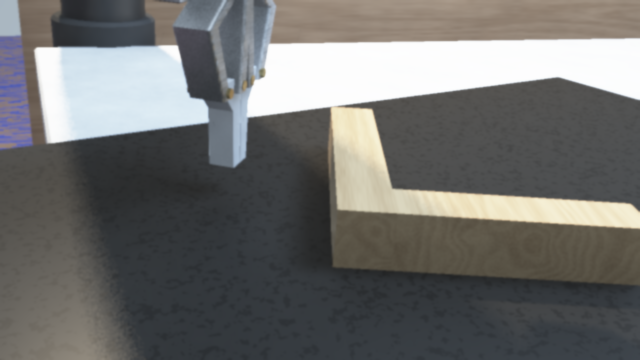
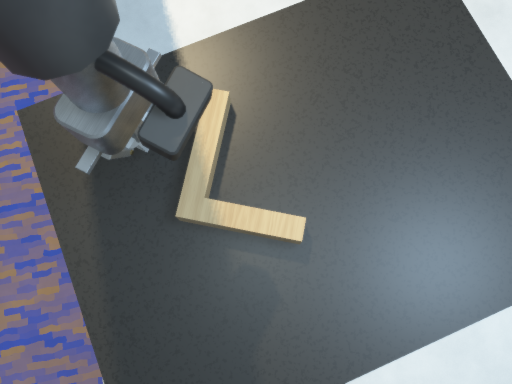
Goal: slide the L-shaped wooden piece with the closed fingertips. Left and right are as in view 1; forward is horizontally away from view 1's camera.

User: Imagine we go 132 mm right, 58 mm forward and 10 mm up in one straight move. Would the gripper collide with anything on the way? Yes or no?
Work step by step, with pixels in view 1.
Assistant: Path of the gripper's tip: (227, 160) to (485, 120)
Height above the table: 15 mm to 25 mm
After 45 mm, a finger hits the L-shaped wooden piece at (333, 131).
Answer: Yes
